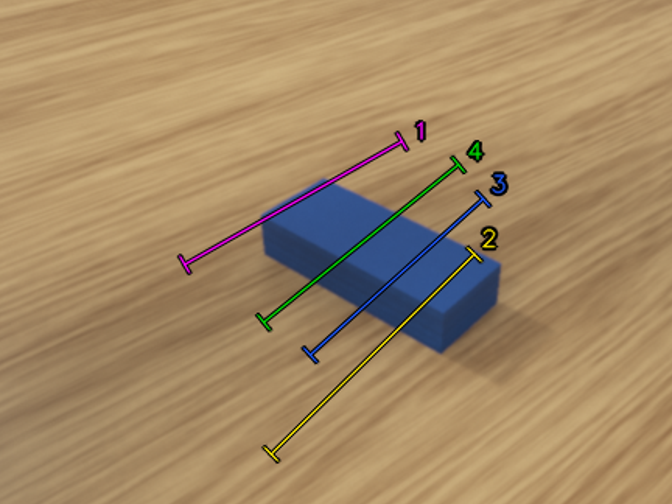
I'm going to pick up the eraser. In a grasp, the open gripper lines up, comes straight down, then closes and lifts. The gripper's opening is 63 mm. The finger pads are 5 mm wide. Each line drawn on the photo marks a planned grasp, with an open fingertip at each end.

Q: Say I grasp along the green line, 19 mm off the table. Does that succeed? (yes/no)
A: no
